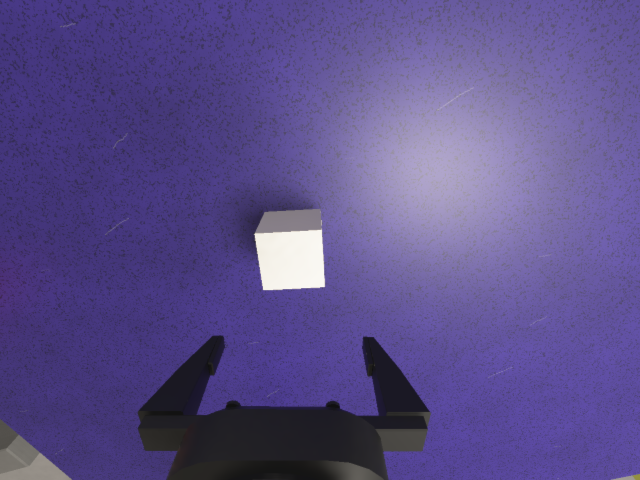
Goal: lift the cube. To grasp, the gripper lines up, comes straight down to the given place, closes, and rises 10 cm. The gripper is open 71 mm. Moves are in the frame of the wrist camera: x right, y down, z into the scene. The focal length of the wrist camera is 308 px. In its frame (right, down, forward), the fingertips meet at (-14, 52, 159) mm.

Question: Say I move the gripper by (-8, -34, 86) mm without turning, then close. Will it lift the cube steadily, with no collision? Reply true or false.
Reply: false

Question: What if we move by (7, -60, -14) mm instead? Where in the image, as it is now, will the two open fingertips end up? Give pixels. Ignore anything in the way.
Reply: (229, 221) and (380, 223)

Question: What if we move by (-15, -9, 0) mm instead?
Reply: (194, 322) and (332, 323)

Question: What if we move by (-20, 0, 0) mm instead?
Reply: (186, 340) and (324, 341)

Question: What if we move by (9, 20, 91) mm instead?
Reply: (270, 328) and (358, 328)
